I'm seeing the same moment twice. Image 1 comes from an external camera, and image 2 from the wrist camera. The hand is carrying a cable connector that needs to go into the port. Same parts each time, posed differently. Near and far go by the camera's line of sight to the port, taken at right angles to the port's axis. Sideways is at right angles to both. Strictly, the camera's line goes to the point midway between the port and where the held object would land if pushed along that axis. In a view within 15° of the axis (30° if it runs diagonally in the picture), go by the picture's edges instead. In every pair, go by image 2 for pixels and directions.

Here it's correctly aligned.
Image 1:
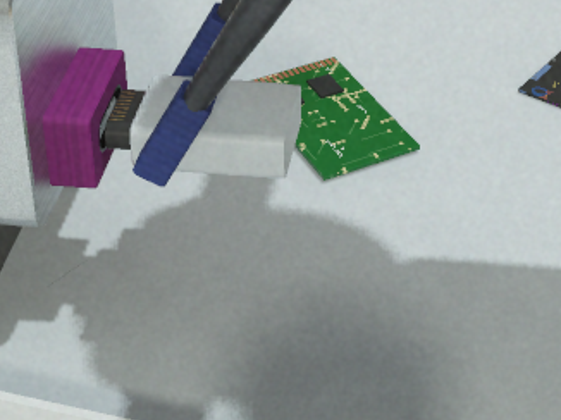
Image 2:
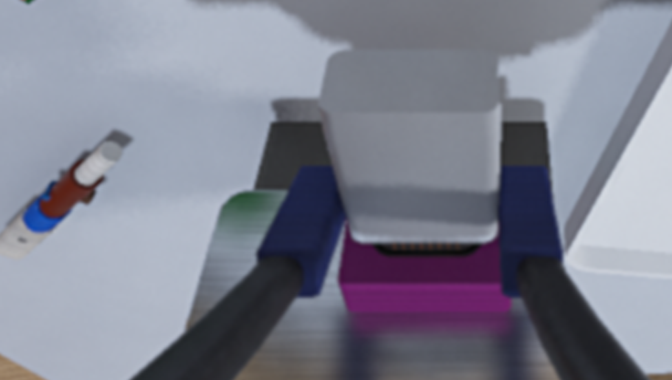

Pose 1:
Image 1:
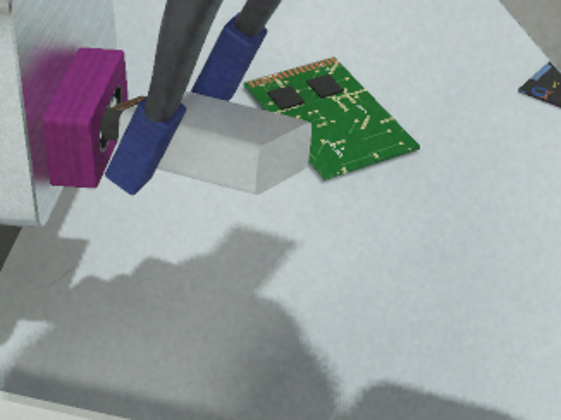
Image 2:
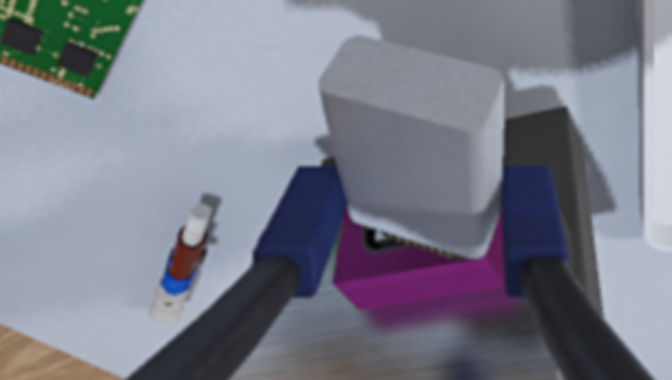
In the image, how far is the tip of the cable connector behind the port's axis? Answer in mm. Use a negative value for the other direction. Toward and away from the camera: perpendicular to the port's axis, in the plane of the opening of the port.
-9

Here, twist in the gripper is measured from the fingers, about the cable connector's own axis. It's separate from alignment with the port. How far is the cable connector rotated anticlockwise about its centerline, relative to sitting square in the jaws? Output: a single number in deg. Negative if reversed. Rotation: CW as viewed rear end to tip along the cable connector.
-18

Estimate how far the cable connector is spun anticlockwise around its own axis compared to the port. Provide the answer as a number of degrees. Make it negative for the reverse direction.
-18

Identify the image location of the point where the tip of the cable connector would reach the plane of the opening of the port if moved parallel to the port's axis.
(437, 245)

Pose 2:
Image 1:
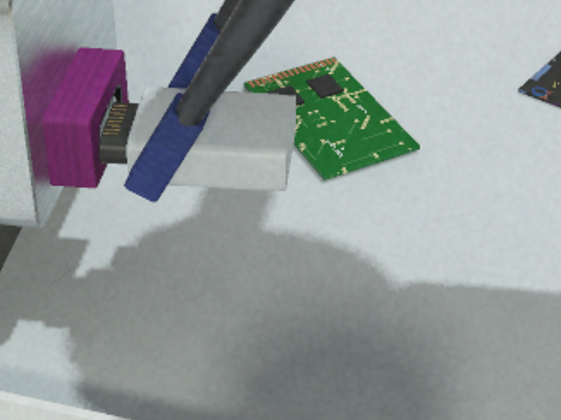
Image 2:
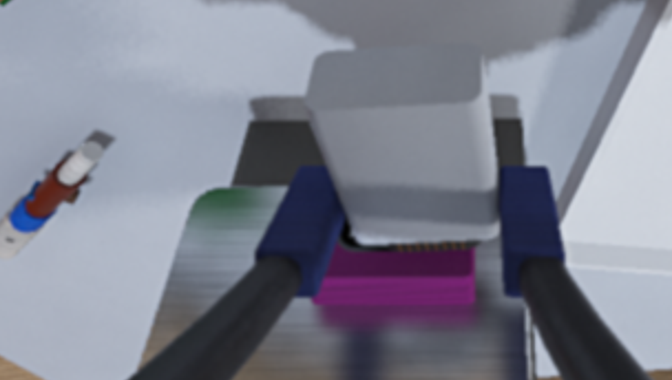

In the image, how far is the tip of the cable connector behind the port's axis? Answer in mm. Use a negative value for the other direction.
-4

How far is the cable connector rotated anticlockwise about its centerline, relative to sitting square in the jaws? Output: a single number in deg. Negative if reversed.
0

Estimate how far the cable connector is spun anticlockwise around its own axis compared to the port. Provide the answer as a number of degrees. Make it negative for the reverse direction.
0

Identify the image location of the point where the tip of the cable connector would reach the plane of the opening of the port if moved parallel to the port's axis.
(434, 237)

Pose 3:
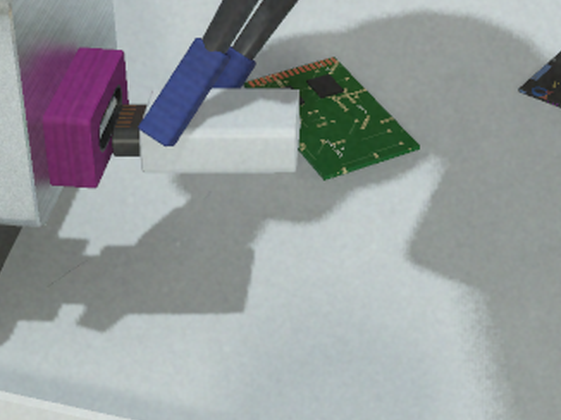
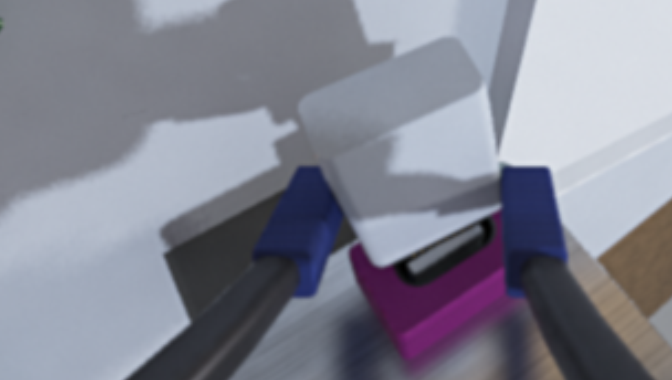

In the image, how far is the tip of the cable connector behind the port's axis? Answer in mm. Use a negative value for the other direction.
3

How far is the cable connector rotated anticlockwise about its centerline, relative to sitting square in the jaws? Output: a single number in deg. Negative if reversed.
26

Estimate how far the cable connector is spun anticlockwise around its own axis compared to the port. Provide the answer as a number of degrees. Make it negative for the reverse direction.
-9

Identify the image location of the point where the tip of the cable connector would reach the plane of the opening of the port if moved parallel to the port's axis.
(435, 231)
